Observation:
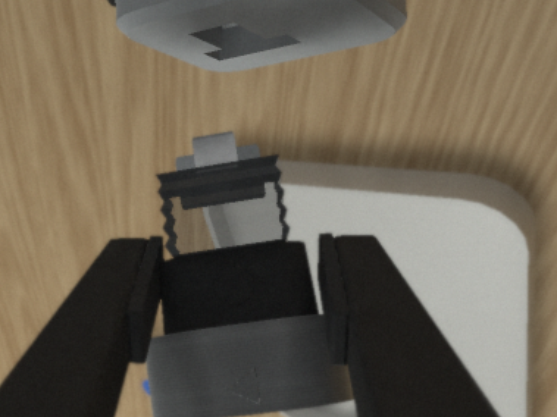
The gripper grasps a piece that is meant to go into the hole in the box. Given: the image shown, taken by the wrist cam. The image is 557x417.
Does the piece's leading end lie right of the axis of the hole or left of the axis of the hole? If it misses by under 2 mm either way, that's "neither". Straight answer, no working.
left
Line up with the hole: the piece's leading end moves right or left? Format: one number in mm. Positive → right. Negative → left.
3.8
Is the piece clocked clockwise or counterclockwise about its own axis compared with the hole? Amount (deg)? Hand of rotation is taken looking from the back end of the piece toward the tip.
clockwise, 28 degrees
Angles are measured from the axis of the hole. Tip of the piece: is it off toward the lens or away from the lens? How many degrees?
Away from the lens, 5°
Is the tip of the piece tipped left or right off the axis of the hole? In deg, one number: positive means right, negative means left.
-7
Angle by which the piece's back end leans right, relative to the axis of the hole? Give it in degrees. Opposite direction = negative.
7
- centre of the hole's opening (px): (236, 40)
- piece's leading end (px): (215, 145)
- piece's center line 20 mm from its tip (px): (231, 262)
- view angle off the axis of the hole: 73 degrees
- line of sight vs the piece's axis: 75 degrees
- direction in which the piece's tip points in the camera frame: [-0.13, -0.99, 0.11]
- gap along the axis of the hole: 17.4 mm
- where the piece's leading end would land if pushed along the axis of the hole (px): (213, 42)
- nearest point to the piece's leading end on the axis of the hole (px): (238, 144)
